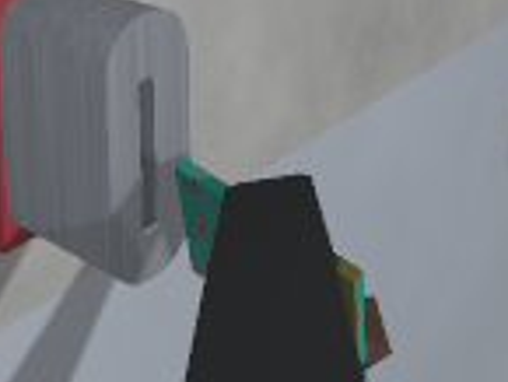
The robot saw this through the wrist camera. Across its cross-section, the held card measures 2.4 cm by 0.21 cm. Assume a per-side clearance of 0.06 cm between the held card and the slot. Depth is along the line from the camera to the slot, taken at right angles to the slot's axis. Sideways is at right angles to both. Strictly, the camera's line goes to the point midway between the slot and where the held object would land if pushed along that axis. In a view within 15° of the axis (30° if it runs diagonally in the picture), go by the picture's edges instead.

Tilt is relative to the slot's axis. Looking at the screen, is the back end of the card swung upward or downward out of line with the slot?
downward
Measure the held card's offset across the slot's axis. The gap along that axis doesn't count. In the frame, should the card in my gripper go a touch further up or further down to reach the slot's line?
up
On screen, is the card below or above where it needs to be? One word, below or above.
below
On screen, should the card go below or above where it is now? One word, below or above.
above
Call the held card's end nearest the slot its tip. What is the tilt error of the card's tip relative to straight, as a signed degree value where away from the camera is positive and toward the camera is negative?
-5°
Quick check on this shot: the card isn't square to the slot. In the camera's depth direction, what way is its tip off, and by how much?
Toward the camera, 5°
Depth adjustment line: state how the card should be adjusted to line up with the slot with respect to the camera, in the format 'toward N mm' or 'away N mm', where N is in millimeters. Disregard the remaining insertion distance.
toward 4.1 mm
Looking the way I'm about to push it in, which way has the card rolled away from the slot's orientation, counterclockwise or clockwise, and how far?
Counterclockwise, 18°.
